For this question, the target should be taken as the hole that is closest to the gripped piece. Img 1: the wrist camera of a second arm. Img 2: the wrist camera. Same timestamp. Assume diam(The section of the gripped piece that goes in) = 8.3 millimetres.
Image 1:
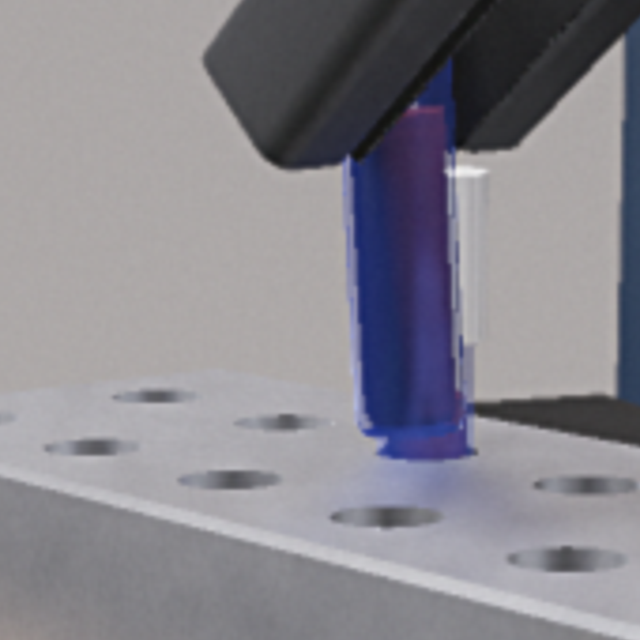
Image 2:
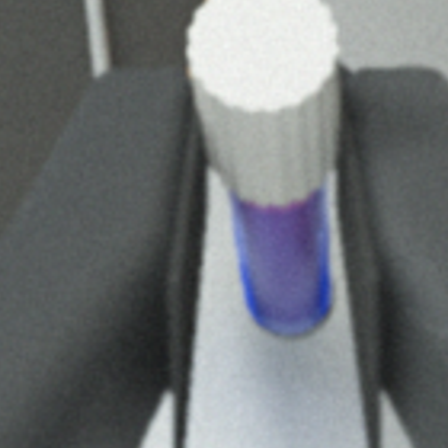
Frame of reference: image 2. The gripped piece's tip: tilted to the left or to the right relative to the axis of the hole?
Right
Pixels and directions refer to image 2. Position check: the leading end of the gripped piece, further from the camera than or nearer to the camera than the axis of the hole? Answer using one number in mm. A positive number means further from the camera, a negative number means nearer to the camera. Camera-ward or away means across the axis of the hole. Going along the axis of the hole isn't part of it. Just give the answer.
-3
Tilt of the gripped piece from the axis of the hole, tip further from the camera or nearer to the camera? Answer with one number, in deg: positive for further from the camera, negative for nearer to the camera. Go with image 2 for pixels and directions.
-1
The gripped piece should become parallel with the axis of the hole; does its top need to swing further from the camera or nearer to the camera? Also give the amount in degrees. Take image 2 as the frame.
1° nearer
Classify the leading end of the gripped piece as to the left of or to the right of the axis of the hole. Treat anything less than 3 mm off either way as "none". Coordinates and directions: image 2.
none
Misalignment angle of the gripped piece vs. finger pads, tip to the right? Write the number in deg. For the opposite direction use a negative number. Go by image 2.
2
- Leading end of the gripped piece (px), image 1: [410, 430]
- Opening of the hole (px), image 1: [387, 516]
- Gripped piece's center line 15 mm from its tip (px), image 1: [401, 228]
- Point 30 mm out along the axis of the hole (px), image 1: [386, 113]
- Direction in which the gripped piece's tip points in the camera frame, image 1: [0.06, 0.94, 0.34]
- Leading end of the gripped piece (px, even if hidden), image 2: [287, 290]
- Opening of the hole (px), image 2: [290, 290]
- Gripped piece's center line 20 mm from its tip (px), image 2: [277, 188]
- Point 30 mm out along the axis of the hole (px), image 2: [290, 146]
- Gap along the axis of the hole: 7 mm
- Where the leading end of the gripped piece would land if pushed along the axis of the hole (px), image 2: [287, 319]
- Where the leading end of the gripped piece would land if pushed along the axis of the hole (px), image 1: [410, 521]
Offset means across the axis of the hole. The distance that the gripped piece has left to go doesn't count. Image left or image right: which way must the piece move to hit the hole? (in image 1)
Image left
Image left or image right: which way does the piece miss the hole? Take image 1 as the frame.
Image right
